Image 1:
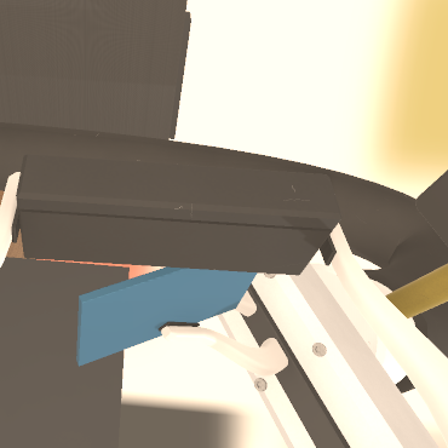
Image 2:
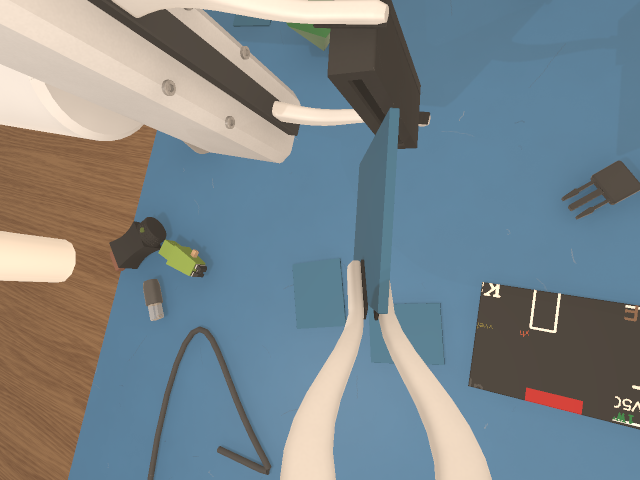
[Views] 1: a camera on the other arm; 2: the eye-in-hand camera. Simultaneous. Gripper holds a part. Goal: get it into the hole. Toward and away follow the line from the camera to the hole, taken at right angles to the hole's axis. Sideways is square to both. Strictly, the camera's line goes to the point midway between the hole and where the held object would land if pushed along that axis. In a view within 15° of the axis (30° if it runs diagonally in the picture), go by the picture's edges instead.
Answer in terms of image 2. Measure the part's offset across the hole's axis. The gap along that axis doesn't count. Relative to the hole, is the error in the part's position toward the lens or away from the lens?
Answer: Toward the lens
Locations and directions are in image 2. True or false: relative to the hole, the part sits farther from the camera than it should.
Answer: False
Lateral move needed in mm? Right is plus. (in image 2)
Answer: 1.7 mm
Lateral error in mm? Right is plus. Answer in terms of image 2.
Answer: -1.7 mm
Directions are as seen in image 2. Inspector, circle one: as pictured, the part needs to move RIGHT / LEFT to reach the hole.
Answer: Right
